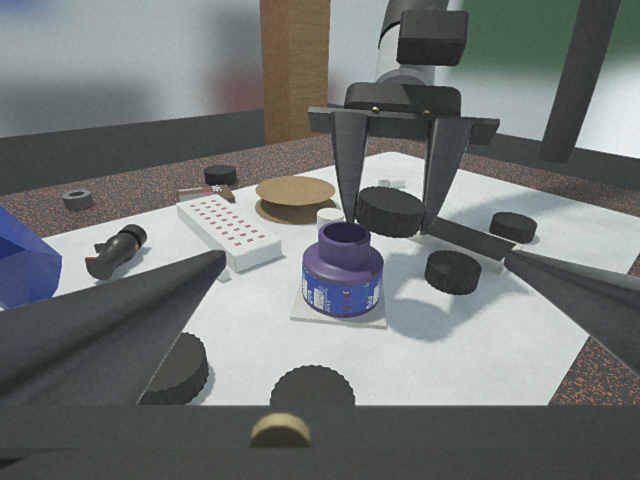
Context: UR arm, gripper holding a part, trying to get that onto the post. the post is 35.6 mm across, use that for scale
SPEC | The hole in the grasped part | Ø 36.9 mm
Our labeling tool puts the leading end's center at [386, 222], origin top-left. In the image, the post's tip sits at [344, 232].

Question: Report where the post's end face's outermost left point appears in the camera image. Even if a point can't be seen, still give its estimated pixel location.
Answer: [319, 229]

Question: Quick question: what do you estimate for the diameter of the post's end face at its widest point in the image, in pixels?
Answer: 51

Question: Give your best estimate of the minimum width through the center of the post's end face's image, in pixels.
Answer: 23

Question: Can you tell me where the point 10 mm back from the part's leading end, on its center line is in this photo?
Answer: [390, 207]

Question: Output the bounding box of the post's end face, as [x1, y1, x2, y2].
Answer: [319, 221, 370, 244]

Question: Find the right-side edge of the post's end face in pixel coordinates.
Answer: [370, 234]

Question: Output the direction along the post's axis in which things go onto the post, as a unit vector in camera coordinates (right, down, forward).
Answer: [-0.03, 0.88, 0.46]

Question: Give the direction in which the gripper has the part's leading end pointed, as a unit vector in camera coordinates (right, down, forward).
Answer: [-0.16, 0.87, 0.48]

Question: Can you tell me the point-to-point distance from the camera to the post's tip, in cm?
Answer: 24.0 cm

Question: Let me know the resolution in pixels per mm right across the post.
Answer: 1.5

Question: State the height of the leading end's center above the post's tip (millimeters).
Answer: 13.4

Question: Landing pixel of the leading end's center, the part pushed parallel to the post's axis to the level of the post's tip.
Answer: [383, 240]

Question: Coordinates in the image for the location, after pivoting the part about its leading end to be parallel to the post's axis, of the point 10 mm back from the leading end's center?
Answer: [387, 207]

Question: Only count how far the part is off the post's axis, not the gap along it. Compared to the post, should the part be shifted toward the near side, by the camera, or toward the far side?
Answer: Toward the far side, 6.5 mm.

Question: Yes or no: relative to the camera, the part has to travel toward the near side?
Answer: No

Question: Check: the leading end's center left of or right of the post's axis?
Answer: Right

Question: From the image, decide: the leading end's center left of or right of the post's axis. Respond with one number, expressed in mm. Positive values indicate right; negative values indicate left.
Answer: 25.9
